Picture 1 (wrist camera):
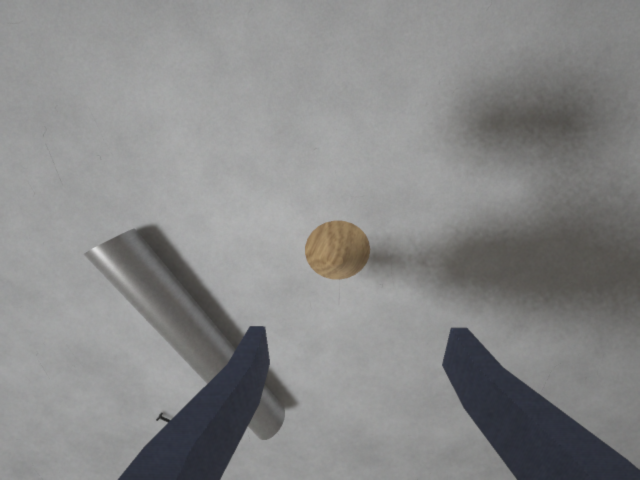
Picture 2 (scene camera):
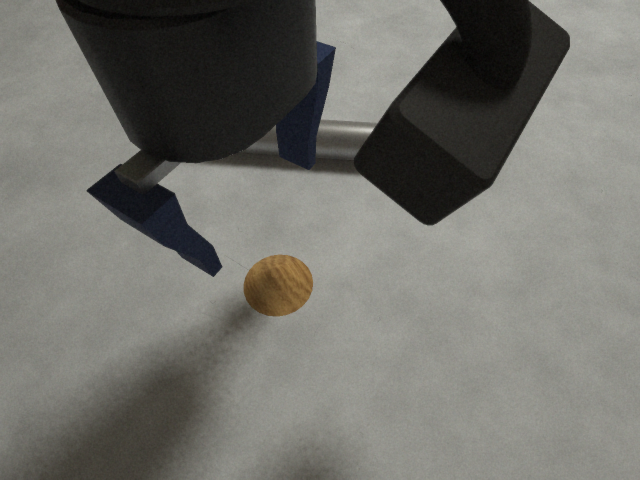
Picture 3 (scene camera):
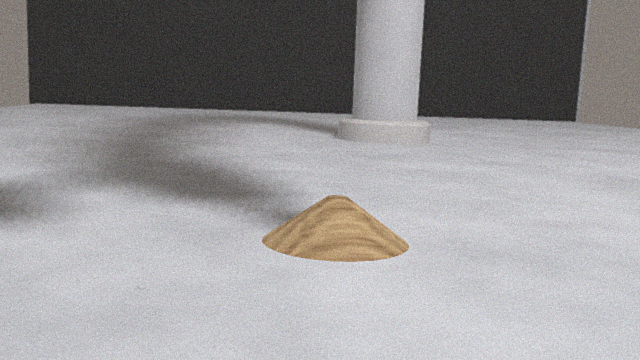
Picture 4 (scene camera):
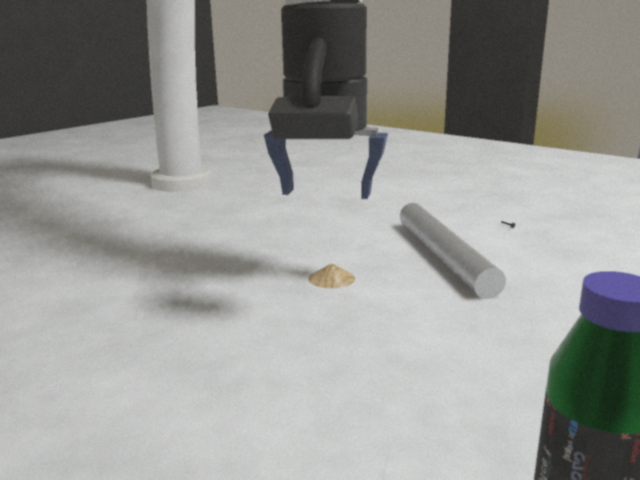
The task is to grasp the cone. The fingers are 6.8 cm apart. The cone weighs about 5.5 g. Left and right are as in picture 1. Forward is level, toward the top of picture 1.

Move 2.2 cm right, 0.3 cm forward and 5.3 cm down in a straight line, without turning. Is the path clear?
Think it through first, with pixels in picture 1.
Path of the gripper's tip: [355, 346] to [385, 271]
Height above the table: 8.5 cm to 3.2 cm
Nothing is in the way.
Answer: Yes.
